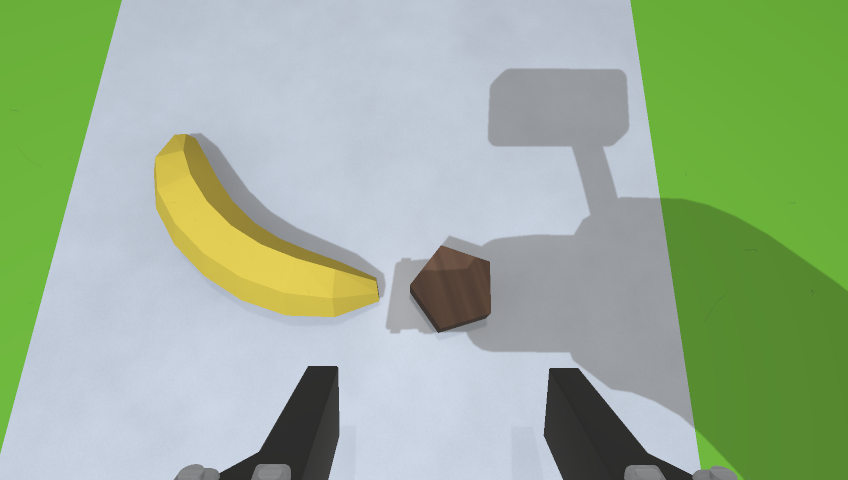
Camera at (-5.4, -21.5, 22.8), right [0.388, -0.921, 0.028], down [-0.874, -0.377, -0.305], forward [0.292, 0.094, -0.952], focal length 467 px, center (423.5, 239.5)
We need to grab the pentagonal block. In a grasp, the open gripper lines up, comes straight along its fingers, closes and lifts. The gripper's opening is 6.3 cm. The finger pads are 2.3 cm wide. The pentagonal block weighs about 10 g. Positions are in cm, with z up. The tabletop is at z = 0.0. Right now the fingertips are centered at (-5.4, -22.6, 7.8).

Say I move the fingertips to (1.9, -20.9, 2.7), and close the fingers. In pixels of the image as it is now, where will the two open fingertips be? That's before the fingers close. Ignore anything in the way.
(392, 228) and (530, 230)

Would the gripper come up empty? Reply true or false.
true
